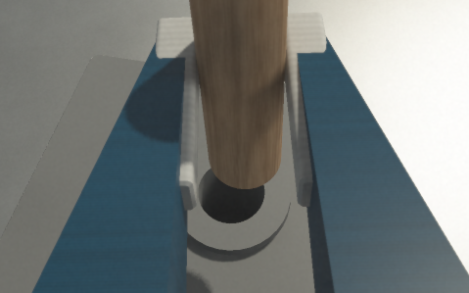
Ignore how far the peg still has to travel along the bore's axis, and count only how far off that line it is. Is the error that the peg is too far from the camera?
No
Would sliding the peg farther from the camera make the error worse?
No
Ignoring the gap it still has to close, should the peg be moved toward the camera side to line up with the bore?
No
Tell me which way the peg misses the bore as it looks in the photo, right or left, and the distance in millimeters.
Right, 4 millimeters
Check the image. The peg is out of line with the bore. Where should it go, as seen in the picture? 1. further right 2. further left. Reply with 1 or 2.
2
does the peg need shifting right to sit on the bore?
no
